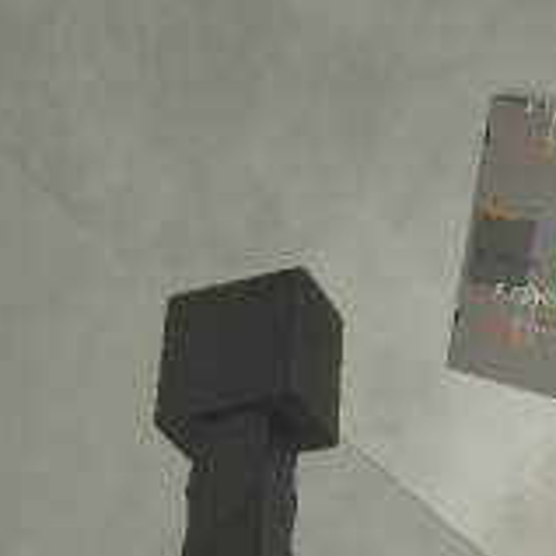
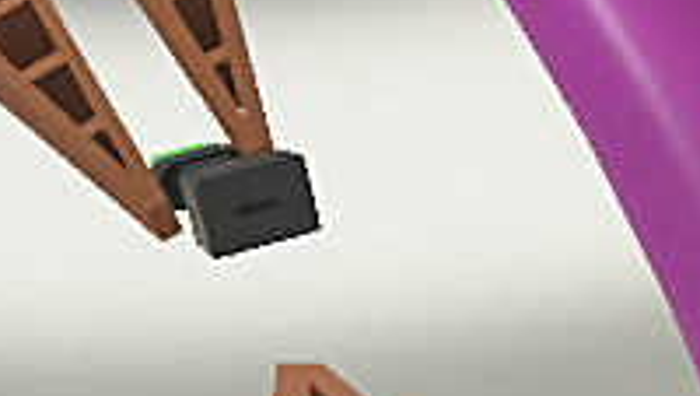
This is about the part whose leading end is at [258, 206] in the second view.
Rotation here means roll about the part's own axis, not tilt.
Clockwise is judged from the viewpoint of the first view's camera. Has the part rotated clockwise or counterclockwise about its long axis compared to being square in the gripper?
counterclockwise
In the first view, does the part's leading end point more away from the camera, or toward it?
away
